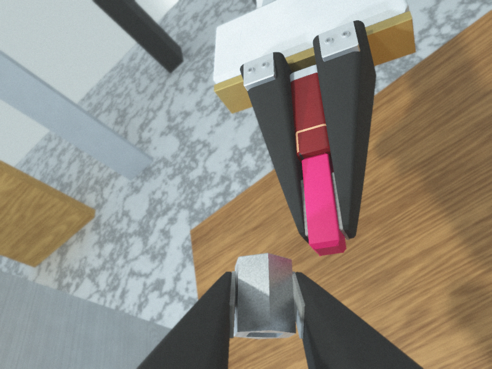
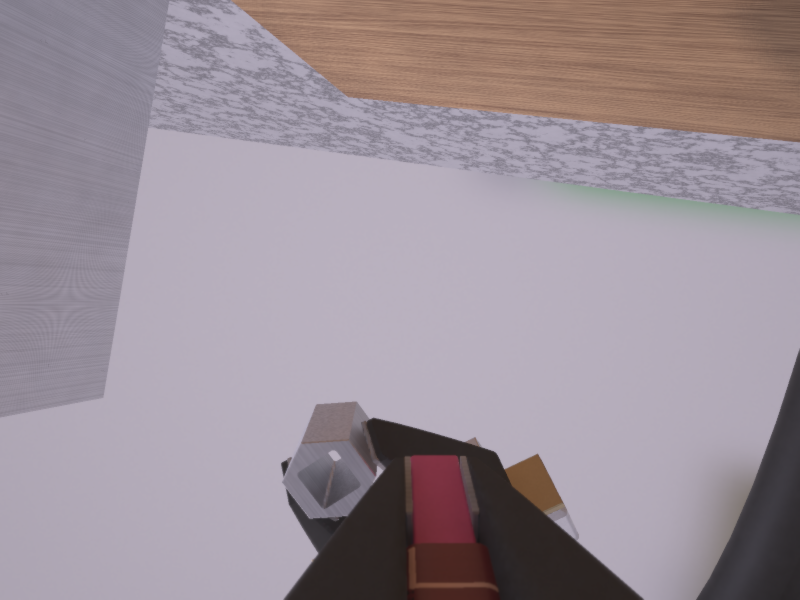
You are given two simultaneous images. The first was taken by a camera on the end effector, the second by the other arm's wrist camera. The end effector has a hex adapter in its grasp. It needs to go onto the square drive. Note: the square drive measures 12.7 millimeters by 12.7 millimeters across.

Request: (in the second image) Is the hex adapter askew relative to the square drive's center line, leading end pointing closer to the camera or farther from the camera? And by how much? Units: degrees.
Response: 0°
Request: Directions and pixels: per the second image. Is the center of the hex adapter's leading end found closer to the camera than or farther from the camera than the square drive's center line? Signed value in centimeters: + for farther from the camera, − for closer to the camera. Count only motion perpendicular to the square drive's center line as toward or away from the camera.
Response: 0.4
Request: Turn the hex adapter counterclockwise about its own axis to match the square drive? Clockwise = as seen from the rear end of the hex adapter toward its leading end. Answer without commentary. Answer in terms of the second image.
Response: Yes
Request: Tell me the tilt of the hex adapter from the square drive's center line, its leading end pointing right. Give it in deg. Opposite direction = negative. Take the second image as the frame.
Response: 0
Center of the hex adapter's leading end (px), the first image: [262, 262]
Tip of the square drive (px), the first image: [328, 251]
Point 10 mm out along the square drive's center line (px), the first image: [331, 275]
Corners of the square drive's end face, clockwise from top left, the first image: [312, 249], [338, 245], [344, 253], [319, 256]
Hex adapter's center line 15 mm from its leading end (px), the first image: [263, 297]
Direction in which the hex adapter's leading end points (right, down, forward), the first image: [0.00, -0.87, 0.50]
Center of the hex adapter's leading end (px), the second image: [328, 479]
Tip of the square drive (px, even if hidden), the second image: [433, 474]
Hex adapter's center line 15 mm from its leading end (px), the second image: [334, 455]
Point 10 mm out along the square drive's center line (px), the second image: [431, 457]
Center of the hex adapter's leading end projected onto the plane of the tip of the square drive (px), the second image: [328, 482]
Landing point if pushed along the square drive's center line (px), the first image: [262, 259]
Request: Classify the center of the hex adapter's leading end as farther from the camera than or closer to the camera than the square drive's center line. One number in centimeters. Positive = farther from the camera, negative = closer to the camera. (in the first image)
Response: 0.7
